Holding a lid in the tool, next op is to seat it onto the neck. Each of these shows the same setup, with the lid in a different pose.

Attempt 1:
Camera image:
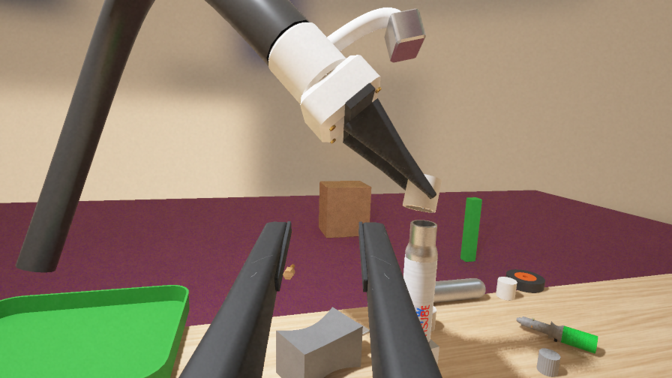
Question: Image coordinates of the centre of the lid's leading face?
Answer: (418, 208)
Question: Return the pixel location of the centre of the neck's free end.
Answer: (423, 223)
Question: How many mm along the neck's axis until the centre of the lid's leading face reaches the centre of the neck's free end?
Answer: 10.1 mm

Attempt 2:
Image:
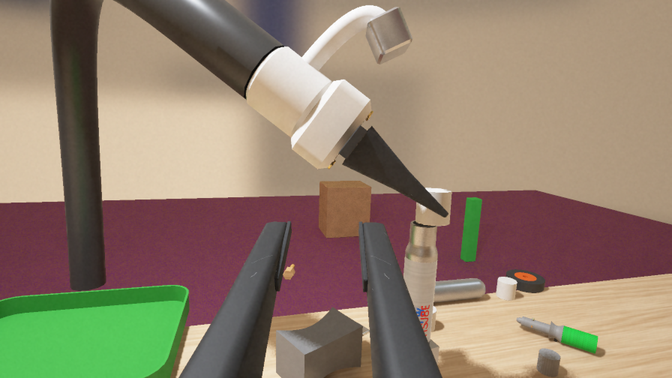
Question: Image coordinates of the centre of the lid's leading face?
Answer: (432, 222)
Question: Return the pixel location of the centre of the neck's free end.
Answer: (423, 223)
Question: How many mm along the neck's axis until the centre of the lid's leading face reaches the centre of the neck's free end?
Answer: 1.5 mm

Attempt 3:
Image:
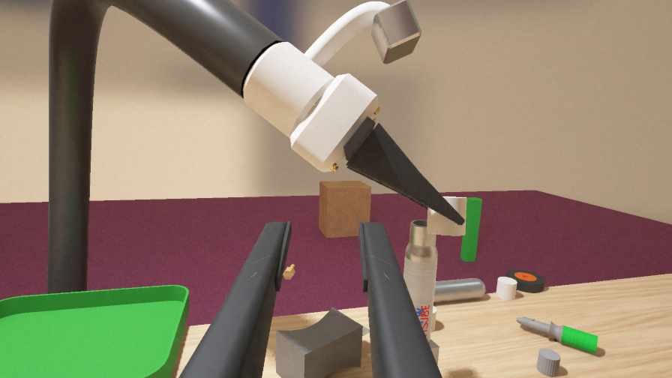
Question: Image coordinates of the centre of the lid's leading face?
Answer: (445, 233)
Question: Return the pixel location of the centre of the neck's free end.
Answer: (423, 223)
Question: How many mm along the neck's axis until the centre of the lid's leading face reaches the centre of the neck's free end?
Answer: 2.2 mm

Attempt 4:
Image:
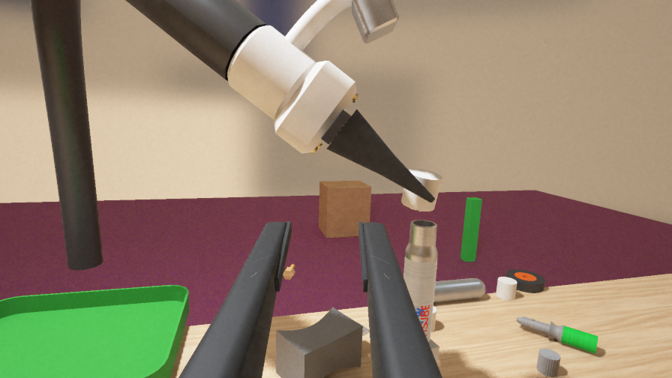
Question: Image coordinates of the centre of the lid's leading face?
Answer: (417, 204)
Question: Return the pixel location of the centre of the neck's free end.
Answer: (423, 223)
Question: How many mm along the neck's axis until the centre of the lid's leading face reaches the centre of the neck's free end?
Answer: 13.6 mm
